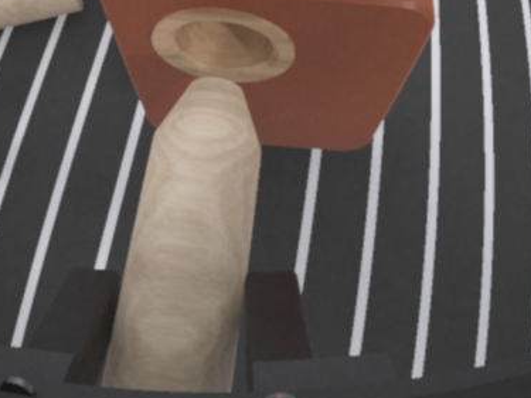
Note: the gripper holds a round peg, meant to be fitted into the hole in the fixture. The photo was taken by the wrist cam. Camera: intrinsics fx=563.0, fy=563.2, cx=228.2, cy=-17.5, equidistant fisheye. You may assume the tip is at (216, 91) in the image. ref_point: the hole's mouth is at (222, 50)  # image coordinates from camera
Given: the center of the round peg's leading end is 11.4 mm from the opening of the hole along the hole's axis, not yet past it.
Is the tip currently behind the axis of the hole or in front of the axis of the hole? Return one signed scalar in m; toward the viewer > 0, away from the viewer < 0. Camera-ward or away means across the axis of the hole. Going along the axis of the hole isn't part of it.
0.000

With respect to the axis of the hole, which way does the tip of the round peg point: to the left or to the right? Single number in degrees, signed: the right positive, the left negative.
1

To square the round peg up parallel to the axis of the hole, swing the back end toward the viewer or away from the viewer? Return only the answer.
Away
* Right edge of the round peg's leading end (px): (243, 95)
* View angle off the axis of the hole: 62 deg
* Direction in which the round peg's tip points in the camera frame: [0.13, -0.75, 0.65]
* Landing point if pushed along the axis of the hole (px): (222, 50)
